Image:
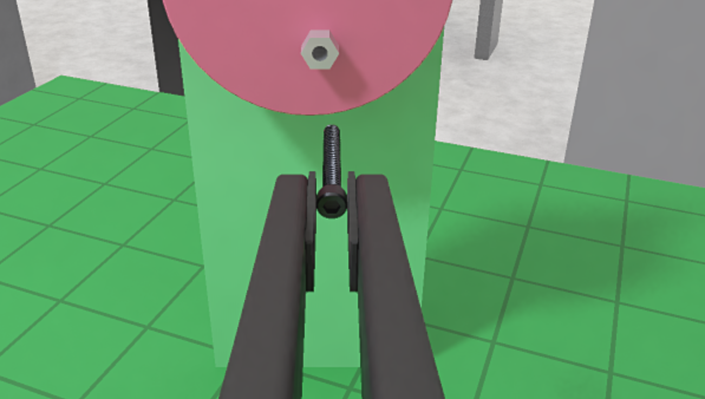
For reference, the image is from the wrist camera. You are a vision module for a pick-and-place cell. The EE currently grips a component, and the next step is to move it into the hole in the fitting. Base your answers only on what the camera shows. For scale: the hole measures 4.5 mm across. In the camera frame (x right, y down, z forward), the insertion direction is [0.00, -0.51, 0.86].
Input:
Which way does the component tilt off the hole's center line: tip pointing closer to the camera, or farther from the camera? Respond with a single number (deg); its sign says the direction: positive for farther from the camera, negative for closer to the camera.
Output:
0
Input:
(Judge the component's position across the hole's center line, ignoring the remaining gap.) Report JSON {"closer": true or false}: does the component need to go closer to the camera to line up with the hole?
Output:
{"closer": true}
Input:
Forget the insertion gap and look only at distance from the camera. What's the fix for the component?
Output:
Move it toward the camera.
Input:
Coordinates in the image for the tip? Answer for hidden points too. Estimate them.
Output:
(331, 131)
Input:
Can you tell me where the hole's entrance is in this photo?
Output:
(319, 53)
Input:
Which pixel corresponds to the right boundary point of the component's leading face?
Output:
(340, 131)
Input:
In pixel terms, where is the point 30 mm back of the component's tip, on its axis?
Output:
(331, 198)
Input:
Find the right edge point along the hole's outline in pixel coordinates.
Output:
(327, 53)
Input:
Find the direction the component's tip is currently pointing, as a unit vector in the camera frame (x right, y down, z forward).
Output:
[0.00, -0.51, 0.86]
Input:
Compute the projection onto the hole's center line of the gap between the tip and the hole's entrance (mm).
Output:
39 mm
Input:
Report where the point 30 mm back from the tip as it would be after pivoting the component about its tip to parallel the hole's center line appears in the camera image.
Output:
(331, 198)
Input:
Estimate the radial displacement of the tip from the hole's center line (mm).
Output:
6 mm
